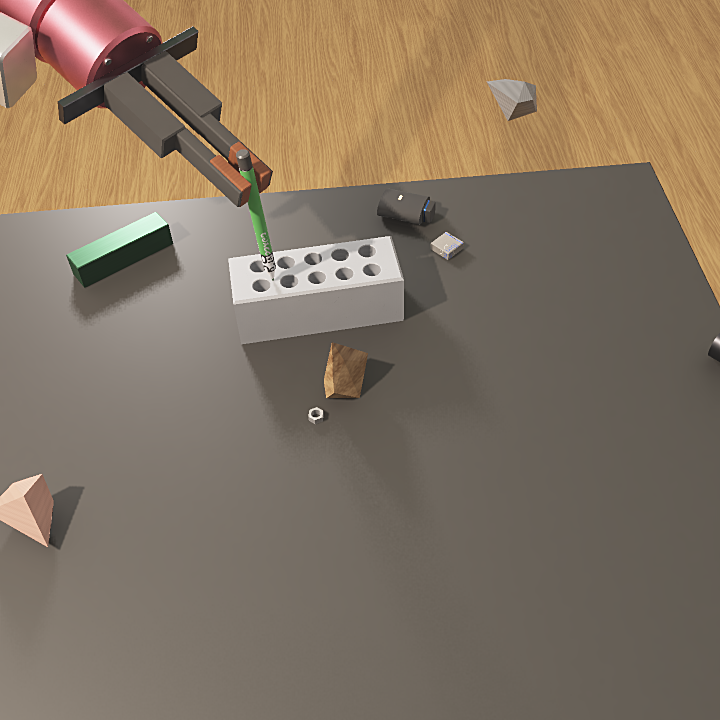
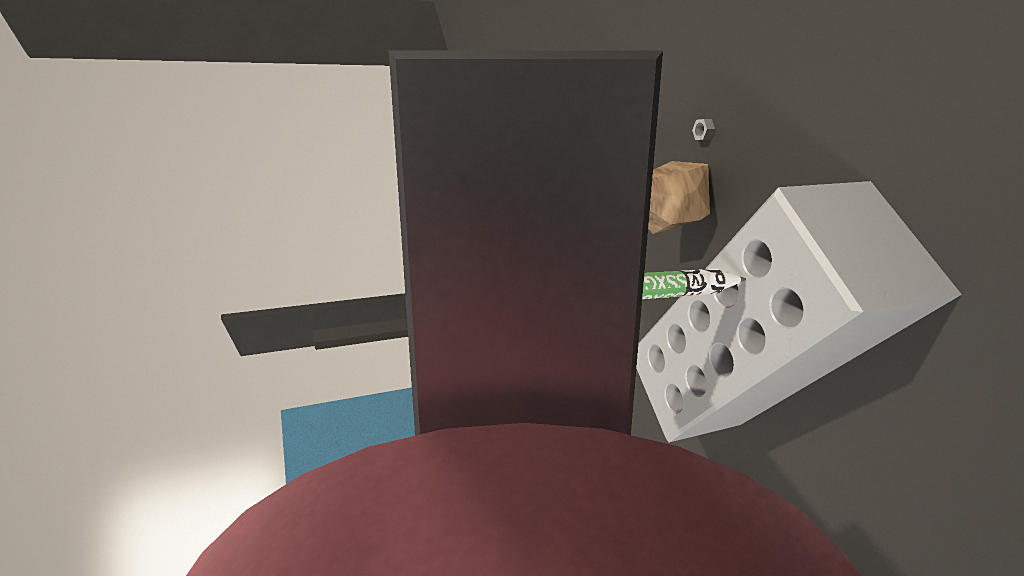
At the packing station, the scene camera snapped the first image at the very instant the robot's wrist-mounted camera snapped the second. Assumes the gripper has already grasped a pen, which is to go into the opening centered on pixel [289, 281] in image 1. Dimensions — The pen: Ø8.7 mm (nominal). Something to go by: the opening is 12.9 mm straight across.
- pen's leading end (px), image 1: (273,280)
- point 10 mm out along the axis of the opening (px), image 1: (288,271)
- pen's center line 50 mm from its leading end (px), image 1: (260,229)
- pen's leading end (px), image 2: (745,279)
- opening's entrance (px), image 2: (725,290)
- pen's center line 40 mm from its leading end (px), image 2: (652,285)
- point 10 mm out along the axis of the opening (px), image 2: (703,293)
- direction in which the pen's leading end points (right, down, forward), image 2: [0.93, -0.06, 0.37]
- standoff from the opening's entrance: 0.2 mm
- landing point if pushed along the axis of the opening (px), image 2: (745,279)
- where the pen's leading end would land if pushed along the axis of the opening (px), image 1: (273,280)

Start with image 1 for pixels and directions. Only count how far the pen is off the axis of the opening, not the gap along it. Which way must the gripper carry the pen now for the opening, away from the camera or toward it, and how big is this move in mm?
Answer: Toward the camera, 2.4 mm.

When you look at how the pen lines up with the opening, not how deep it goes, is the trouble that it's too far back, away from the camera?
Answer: Yes

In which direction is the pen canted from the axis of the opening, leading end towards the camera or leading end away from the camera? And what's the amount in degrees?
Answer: away, 1°

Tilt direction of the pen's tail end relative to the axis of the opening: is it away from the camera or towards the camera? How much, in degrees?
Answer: towards, 1°

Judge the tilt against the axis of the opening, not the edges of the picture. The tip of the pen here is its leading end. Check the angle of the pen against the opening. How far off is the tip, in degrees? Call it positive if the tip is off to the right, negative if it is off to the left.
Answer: +4°

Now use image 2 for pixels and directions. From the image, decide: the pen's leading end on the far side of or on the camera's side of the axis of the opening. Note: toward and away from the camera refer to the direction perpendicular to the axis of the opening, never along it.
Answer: camera's side

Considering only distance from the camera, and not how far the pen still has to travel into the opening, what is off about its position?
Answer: It is too close to the camera

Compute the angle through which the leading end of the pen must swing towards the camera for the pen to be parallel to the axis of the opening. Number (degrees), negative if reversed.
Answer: 3
